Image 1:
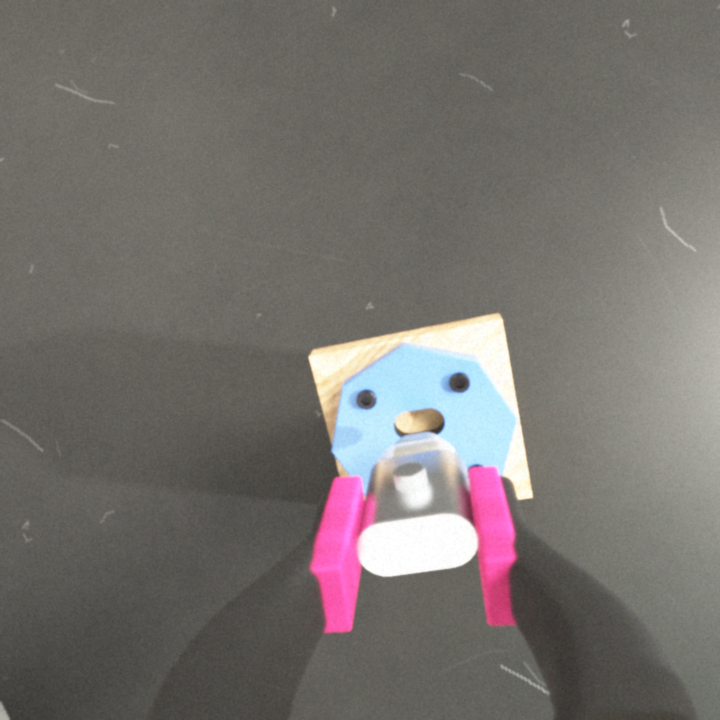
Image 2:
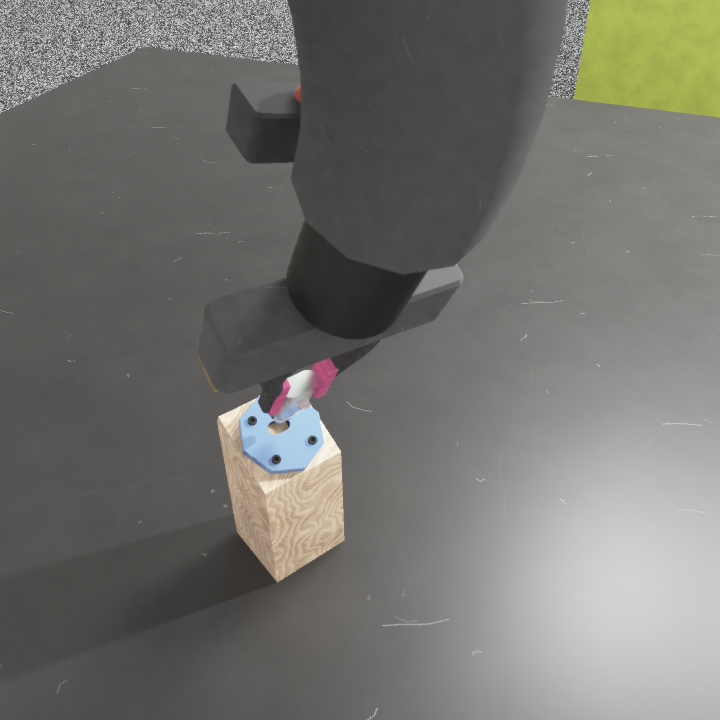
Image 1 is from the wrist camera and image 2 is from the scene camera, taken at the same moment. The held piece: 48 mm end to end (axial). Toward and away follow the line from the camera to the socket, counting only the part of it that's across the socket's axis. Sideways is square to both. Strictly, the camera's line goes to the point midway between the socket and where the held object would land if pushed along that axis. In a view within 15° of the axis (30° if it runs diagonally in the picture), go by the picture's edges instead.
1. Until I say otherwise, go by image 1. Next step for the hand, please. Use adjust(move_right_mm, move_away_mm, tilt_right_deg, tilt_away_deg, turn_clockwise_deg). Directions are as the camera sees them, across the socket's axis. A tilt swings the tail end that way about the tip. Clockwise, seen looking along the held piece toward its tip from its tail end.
adjust(0.2, 0.0, 0, 0, 0)
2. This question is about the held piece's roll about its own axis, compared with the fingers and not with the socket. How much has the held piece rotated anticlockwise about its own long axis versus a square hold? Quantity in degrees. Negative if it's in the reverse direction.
6
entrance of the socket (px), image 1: (419, 424)
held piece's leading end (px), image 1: (418, 442)
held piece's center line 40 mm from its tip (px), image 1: (416, 524)
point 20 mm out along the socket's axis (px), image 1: (418, 454)
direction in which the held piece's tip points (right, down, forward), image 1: [0.10, -0.29, 0.95]
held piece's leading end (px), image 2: (282, 417)
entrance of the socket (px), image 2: (279, 425)
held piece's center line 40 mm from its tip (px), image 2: (296, 389)
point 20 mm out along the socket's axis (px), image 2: (285, 412)
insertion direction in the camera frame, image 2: [-0.28, 0.46, 0.84]
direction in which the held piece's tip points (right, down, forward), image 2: [-0.28, 0.45, 0.85]
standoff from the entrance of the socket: 0.0128 m
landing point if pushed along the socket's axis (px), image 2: (278, 425)
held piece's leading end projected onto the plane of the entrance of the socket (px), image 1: (418, 424)
